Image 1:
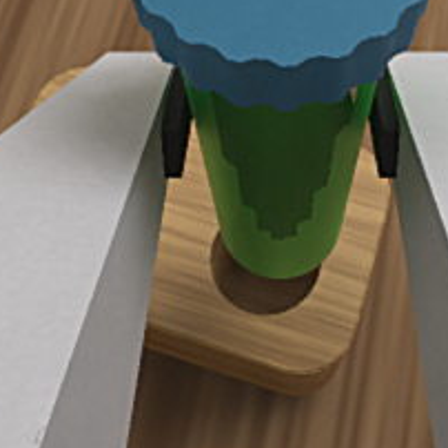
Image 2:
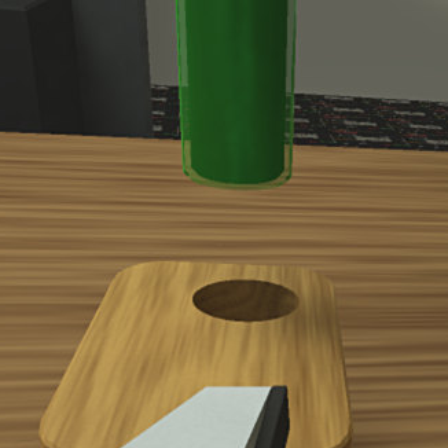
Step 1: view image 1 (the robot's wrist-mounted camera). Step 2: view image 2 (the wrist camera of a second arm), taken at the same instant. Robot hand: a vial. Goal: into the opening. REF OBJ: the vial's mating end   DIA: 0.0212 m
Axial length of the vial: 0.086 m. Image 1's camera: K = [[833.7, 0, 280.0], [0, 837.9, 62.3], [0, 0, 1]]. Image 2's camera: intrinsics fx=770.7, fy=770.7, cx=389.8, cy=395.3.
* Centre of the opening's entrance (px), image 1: (265, 257)
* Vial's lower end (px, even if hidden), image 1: (280, 218)
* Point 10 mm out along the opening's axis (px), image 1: (265, 245)
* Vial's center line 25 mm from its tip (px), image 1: (280, 170)
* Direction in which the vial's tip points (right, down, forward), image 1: [0.00, 0.45, 0.90]
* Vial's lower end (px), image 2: (238, 176)
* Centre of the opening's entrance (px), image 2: (246, 299)
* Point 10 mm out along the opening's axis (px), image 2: (246, 254)
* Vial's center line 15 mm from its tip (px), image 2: (237, 97)
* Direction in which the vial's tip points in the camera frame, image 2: [-0.09, 0.86, 0.50]
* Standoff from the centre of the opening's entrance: 25.2 mm
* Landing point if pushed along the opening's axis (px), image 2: (238, 294)
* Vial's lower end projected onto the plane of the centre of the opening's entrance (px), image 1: (280, 253)
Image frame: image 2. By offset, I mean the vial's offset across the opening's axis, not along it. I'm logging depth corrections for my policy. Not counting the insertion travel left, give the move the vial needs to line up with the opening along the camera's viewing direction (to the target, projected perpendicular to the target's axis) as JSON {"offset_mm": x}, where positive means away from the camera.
{"offset_mm": -2.6}
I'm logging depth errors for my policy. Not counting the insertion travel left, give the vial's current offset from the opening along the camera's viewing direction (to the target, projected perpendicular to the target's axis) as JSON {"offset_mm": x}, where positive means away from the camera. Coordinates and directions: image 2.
{"offset_mm": 2.6}
